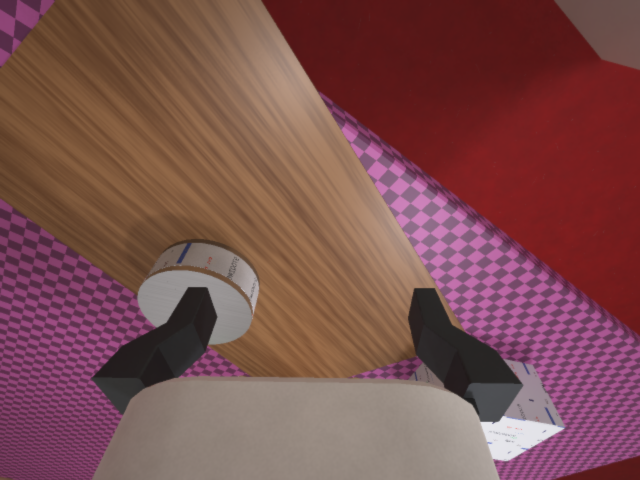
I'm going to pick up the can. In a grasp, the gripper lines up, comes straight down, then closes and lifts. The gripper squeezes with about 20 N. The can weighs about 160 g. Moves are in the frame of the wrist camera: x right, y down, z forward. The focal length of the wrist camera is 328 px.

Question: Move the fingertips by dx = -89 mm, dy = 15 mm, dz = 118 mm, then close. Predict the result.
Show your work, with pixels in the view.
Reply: Open fingertips: [152, 294] and [262, 294]
Their height above the table: 12 mm
Way in: clear.
The fingers overlap it by 23 mm from their tips.
Width at the pads: 84 mm
Once gripped, the pads press on it head-on.
Weight: about 160 g
Center of mass: [202, 294], 6 mm horizontally from the middle of where it's gripped
The pads can hold that.
Answer: It's held firmly, and lifts cleanly.

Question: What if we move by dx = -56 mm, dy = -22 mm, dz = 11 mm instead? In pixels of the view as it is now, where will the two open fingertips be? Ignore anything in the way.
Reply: [108, 255] and [289, 254]

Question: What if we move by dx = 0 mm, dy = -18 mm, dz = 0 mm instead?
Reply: [212, 265] and [410, 265]
